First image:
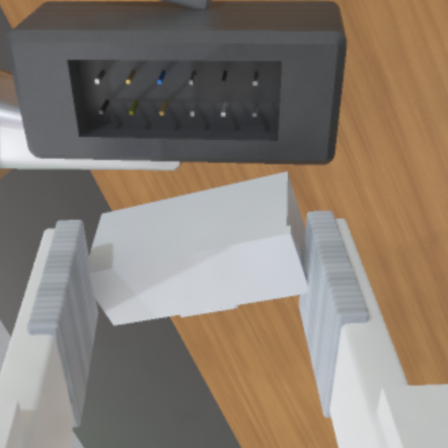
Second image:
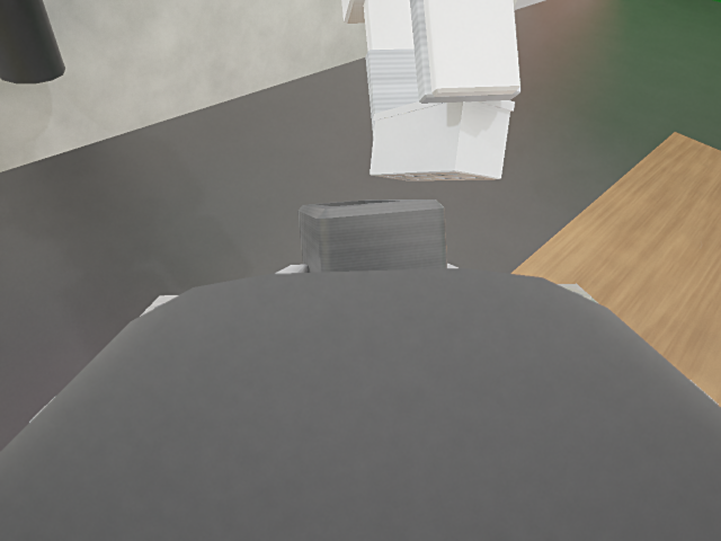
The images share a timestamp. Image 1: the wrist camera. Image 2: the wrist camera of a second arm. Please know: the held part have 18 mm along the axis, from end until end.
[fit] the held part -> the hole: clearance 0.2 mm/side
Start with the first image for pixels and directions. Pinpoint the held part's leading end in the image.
[202, 220]
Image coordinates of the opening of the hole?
[174, 101]
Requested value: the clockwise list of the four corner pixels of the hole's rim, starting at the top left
[67, 59], [282, 61], [278, 141], [79, 137]
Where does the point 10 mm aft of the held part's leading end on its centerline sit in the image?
[197, 254]
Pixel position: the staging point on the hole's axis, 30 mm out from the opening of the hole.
[147, 173]
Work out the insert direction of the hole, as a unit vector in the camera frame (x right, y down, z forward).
[0.11, -0.63, 0.77]
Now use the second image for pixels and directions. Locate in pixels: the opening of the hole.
[351, 202]
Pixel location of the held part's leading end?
[428, 177]
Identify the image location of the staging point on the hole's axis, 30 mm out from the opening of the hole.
[342, 77]
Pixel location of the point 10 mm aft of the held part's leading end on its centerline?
[432, 139]
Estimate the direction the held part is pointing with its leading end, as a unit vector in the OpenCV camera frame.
[-0.10, 0.99, 0.13]
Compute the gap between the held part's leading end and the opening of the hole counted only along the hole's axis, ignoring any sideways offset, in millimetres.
5
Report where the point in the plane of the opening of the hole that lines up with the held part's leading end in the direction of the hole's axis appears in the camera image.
[428, 196]
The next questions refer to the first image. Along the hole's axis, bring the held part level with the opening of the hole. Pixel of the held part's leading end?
[205, 207]
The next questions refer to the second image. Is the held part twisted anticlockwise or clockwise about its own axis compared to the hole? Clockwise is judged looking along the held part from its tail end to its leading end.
anticlockwise
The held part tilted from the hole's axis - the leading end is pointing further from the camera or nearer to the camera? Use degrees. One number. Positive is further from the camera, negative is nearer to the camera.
-3
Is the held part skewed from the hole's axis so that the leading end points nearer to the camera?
yes
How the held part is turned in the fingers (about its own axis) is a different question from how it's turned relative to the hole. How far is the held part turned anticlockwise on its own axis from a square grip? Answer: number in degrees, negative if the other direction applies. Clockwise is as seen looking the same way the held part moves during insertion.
18
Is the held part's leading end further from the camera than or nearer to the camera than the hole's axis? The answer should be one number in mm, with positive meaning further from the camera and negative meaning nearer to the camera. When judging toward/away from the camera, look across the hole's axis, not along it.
11
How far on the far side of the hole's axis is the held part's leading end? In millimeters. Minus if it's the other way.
11
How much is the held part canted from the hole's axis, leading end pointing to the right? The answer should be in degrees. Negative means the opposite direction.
-10
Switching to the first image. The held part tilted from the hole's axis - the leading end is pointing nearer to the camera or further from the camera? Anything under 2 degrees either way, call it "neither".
nearer
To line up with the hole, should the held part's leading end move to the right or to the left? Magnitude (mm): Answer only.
12 mm left
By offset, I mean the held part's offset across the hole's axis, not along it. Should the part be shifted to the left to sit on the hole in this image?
Yes
